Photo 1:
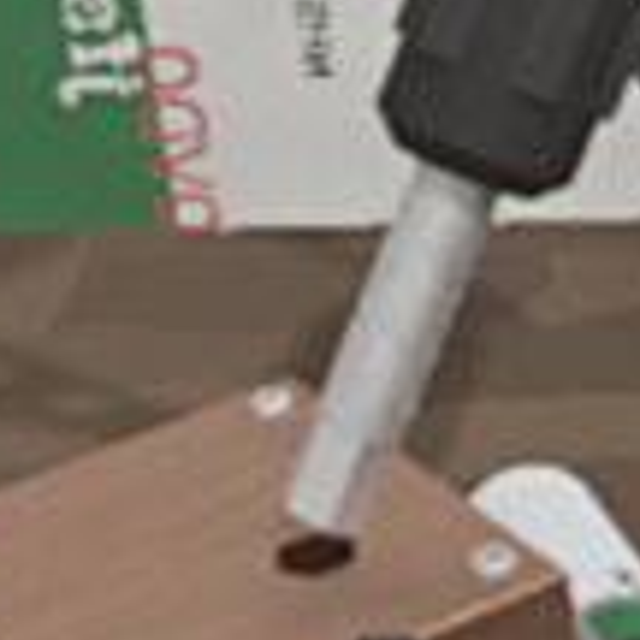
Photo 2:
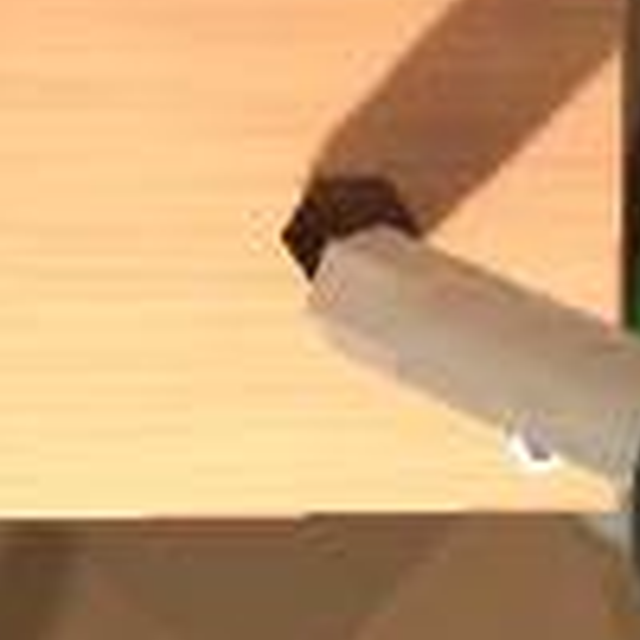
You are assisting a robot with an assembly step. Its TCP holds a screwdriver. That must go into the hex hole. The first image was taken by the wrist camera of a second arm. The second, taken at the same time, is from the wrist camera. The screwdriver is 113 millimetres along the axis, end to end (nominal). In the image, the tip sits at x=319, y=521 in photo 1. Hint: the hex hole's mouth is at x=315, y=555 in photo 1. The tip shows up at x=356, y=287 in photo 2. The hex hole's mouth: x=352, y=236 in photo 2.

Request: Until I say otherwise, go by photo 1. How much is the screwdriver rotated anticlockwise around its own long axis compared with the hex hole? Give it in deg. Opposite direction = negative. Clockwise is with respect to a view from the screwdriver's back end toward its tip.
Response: 4
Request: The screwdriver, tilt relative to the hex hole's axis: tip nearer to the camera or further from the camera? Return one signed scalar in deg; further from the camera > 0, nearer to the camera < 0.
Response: -17
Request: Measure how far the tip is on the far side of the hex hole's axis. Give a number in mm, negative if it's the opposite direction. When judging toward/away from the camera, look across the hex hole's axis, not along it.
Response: -1.7
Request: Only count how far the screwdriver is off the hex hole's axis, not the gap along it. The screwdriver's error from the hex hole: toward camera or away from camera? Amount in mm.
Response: Toward camera, 1.7 mm.
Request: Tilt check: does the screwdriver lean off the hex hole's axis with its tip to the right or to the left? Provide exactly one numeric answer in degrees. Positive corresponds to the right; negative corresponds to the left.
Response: -30
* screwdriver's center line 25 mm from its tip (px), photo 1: x=413, y=291
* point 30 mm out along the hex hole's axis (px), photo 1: x=276, y=291
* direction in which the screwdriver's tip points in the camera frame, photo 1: [-0.37, 0.89, 0.25]
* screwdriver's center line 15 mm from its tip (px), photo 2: x=499, y=352
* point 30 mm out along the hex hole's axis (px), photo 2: x=371, y=396
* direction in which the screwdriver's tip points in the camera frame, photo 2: [-0.73, -0.33, 0.60]
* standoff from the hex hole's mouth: 4.8 mm
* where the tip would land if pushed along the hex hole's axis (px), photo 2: x=353, y=263
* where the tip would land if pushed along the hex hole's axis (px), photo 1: x=325, y=562
